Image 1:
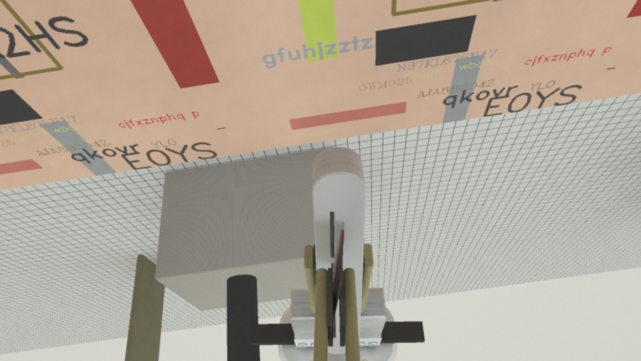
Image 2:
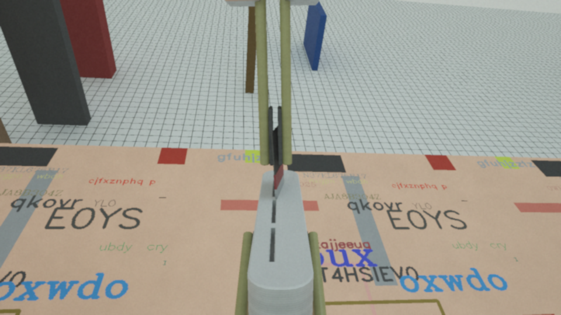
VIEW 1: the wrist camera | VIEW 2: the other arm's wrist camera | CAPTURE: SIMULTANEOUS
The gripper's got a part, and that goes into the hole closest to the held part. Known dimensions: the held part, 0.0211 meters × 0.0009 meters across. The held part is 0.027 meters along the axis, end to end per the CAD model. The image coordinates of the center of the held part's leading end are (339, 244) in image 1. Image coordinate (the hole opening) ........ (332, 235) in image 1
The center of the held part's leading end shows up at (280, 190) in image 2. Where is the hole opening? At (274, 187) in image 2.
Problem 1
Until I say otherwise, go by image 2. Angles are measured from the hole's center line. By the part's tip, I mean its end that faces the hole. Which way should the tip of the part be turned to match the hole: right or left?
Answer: Left
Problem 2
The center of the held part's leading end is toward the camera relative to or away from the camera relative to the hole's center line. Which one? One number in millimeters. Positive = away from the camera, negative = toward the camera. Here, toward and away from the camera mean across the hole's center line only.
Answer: -4
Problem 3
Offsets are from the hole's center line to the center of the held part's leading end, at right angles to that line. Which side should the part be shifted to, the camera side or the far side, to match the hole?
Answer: The far side, 4 mm.
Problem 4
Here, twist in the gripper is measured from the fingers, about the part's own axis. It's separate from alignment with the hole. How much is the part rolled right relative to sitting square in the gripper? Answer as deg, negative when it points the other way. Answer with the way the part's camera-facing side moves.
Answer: -8
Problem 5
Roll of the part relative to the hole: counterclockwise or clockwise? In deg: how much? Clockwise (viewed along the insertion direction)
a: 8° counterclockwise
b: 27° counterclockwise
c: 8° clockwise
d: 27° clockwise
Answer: c
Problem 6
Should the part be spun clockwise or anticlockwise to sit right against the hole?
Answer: anticlockwise
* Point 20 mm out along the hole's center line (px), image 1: (333, 279)
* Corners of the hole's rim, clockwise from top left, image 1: (329, 212), (334, 212), (334, 257), (330, 257)
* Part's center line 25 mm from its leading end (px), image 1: (336, 299)
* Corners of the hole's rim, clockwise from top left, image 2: (273, 179), (276, 179), (276, 196), (272, 196)
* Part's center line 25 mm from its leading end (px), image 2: (276, 132)
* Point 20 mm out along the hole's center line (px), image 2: (274, 143)
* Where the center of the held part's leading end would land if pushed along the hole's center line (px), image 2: (280, 190)
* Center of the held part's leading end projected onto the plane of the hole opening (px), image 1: (339, 243)
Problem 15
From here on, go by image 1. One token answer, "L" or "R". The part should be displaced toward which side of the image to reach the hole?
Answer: L
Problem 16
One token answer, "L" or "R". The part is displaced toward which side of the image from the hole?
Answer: R
